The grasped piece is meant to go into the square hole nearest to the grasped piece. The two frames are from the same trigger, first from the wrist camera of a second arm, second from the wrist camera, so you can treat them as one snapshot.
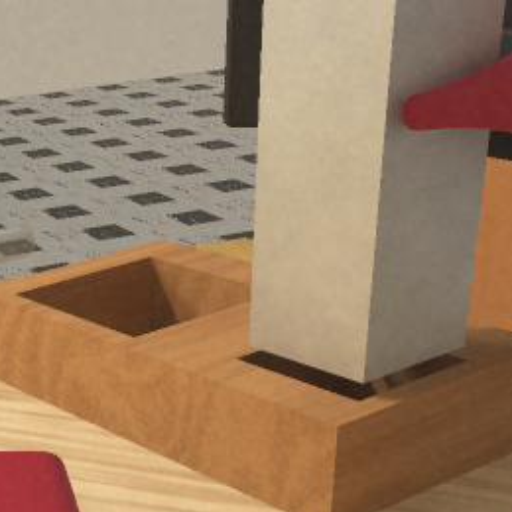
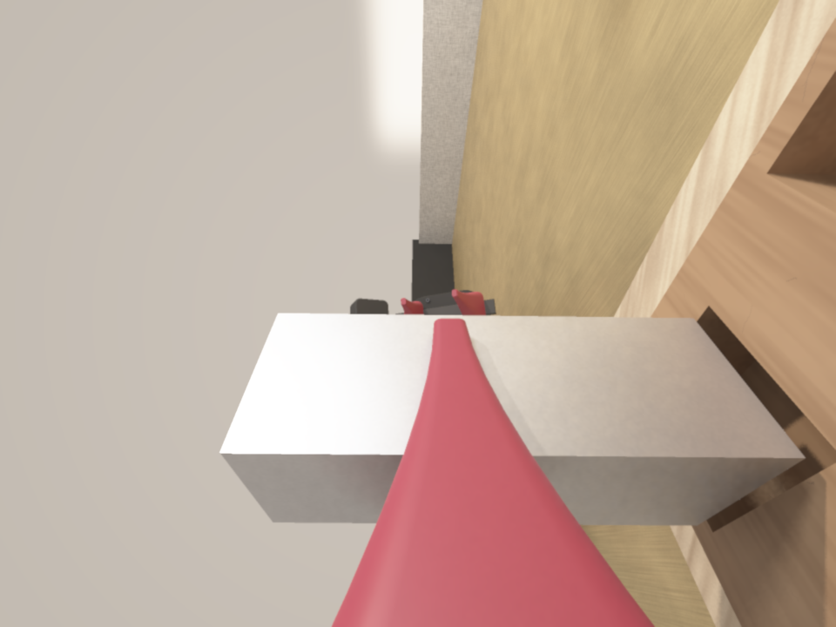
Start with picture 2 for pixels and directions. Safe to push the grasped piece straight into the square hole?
Yes. It's lined up and straight, so guide it straight in.
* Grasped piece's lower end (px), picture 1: (354, 346)
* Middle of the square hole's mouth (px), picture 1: (349, 359)
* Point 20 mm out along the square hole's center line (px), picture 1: (355, 281)
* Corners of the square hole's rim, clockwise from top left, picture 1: (235, 358), (341, 323), (468, 360), (358, 401)
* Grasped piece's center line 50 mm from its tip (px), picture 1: (370, 140)
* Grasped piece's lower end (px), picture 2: (695, 420)
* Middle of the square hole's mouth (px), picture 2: (710, 417)
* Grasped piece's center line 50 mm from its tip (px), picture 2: (490, 418)
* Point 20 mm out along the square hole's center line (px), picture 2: (628, 416)
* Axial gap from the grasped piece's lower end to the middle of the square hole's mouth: 3.6 mm
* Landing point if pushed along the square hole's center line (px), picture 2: (710, 421)
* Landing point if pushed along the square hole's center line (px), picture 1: (353, 359)
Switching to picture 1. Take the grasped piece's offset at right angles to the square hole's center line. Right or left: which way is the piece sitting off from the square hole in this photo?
right
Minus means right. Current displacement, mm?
-0.9 mm
